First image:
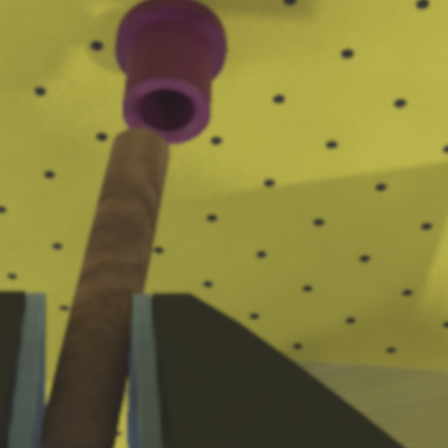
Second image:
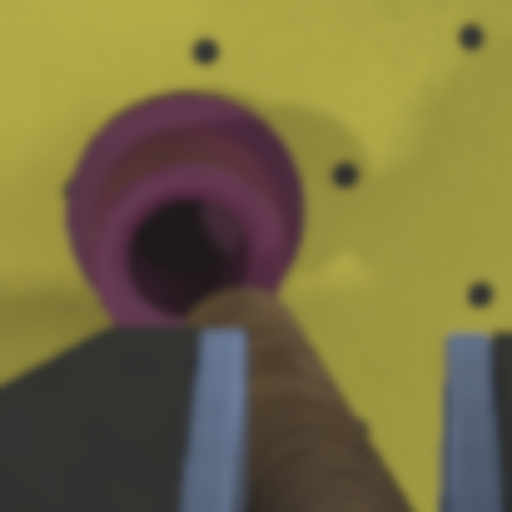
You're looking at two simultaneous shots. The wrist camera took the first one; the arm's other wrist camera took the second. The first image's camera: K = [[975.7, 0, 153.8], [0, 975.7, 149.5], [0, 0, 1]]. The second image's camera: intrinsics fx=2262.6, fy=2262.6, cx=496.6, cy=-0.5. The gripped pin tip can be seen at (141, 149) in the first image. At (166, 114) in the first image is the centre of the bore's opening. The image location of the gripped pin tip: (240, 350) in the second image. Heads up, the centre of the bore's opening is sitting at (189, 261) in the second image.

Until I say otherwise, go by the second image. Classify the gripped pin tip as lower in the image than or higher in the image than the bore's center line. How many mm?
3 mm lower
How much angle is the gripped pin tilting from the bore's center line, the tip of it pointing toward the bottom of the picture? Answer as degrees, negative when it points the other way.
1
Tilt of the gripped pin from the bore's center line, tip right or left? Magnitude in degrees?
5° left
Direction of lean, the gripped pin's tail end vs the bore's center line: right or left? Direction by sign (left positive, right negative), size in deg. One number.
-5
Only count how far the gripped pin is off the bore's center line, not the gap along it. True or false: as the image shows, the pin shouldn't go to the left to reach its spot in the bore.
False
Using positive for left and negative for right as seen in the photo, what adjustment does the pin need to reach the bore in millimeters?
+3 mm
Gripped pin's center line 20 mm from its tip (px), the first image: (112, 278)
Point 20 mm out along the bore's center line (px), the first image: (158, 228)
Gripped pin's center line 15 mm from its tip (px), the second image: (277, 425)
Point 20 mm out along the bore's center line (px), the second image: (193, 352)
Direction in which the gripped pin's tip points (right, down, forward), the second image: [-0.23, -0.10, 0.97]
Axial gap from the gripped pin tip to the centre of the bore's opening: 10 mm
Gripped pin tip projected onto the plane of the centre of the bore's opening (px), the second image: (234, 306)
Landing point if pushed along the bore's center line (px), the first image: (146, 96)
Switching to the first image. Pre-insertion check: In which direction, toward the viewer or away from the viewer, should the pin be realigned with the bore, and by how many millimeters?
Away from the viewer, 3 mm
